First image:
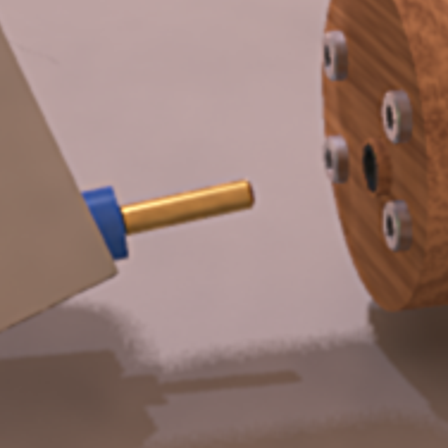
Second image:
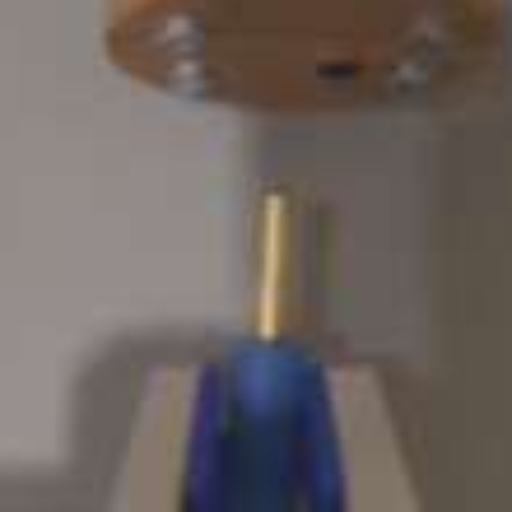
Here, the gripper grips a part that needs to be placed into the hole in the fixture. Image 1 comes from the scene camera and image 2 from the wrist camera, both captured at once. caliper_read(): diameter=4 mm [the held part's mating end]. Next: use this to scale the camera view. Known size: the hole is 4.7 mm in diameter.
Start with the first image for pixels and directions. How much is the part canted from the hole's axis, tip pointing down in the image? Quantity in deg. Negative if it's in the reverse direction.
-5.8
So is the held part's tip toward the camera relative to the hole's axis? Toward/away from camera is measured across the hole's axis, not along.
No
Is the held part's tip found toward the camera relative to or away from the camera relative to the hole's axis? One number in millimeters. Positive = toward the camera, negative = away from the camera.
-8.9
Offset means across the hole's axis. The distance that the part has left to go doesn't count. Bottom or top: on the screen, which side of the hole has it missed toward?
bottom
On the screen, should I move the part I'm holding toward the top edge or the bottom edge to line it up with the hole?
top
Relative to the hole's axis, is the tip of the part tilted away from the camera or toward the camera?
Toward
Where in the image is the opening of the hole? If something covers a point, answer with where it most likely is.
(370, 168)
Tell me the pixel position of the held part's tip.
(252, 193)
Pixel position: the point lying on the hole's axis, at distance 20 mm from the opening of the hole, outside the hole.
(222, 184)
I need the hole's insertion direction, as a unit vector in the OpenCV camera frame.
[0.94, -0.16, 0.29]
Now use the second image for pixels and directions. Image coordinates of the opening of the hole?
(340, 69)
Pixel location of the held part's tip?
(276, 191)
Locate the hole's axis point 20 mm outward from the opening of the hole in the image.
(345, 233)
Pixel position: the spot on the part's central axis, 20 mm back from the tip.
(268, 357)
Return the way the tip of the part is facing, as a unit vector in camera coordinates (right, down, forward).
[0.05, -0.99, -0.13]
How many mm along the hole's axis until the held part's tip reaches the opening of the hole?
14.0 mm
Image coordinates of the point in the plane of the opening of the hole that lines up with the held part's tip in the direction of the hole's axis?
(274, 81)
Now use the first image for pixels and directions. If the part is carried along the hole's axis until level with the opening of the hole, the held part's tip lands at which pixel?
(352, 182)
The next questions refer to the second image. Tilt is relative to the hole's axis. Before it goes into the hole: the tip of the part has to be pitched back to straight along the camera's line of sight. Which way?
Away from the lens
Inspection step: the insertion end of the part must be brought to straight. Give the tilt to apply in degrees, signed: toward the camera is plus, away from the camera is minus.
-7.3°
